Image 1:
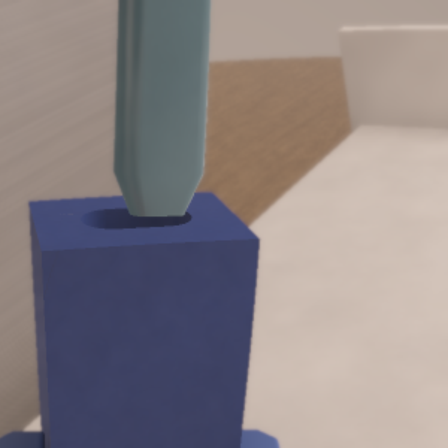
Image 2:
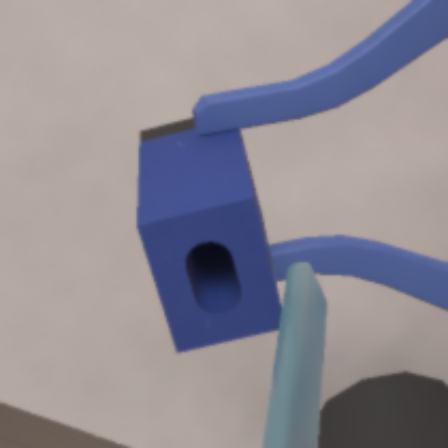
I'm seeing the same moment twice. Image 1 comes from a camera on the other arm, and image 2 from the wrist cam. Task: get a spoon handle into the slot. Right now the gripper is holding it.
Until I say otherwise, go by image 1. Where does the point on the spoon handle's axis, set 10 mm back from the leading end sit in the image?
(161, 107)
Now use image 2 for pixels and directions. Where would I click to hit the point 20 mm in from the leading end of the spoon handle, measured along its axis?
(301, 342)
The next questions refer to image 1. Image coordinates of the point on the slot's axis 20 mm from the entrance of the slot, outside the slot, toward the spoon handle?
(136, 38)
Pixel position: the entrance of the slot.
(136, 217)
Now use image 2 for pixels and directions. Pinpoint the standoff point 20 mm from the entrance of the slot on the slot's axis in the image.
(220, 345)
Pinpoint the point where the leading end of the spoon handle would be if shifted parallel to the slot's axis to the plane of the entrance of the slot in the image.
(304, 263)
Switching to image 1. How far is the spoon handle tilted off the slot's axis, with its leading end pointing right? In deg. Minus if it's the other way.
-2
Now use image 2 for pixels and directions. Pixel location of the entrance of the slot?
(213, 278)
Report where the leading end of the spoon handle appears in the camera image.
(308, 277)
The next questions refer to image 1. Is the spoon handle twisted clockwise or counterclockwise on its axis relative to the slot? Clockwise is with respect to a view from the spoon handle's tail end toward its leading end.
Counterclockwise
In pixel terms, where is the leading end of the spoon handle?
(157, 214)
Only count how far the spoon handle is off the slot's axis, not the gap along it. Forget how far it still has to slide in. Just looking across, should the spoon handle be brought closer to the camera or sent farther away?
farther away
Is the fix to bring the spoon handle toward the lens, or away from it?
Away from the lens, 13.8 mm.
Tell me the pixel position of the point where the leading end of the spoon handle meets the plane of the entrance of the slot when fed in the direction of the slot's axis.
(156, 262)
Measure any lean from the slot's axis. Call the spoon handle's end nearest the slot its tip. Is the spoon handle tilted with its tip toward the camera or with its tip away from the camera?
It's tilted 9° with its tip toward the camera.
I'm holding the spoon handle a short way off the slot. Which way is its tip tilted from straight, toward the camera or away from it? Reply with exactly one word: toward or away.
toward
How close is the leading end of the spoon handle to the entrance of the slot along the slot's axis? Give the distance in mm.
4.8 mm
